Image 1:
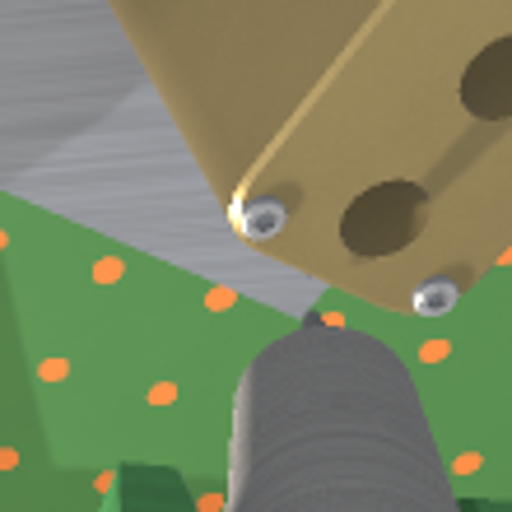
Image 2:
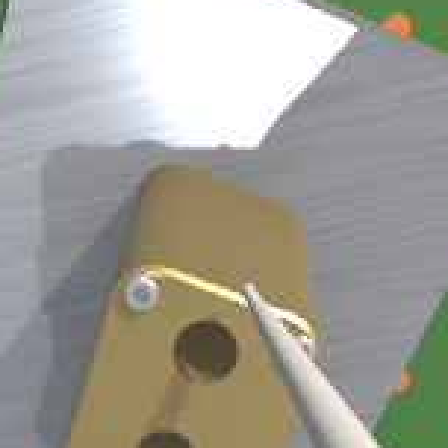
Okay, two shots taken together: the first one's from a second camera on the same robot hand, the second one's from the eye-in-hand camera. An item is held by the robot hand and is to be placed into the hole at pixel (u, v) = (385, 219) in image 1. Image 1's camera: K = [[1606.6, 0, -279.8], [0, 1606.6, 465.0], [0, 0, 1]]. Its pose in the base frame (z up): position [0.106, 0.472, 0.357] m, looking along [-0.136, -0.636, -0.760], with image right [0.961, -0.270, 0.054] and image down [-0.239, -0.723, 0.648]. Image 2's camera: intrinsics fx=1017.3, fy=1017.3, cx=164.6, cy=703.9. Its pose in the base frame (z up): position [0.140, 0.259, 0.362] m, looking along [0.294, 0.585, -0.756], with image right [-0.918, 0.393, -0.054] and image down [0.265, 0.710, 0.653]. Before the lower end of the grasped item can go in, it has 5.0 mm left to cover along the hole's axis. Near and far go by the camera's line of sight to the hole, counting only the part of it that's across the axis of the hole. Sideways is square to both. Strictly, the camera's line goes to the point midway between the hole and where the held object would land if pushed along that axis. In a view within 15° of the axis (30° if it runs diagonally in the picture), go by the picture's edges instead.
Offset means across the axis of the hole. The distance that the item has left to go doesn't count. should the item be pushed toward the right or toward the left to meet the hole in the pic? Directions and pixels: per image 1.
toward the right

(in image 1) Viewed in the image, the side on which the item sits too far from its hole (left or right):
Left

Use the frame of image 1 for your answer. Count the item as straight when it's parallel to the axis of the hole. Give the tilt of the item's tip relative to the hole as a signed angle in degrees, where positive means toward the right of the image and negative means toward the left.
+3°

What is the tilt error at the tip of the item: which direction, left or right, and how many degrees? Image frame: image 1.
Right, 3°

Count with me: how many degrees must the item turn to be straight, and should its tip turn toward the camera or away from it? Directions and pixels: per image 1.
31 degrees, toward the camera.

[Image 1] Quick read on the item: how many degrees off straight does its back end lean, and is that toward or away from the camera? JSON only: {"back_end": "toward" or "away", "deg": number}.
{"back_end": "toward", "deg": 31}

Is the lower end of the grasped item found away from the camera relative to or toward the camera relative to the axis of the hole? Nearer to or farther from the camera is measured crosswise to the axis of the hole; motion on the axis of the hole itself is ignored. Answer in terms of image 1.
away

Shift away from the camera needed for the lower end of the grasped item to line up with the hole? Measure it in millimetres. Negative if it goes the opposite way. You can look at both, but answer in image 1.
-4.6
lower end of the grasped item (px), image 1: (312, 317)
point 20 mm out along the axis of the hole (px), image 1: (441, 301)
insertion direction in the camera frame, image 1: [-0.05, -0.65, 0.76]
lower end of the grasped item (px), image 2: (246, 288)
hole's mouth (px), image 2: (205, 353)
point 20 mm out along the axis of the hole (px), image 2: (202, 397)
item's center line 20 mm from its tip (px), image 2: (292, 363)
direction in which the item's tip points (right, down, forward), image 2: [-0.36, -0.82, 0.45]
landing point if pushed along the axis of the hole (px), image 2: (246, 279)
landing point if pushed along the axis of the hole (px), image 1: (300, 297)
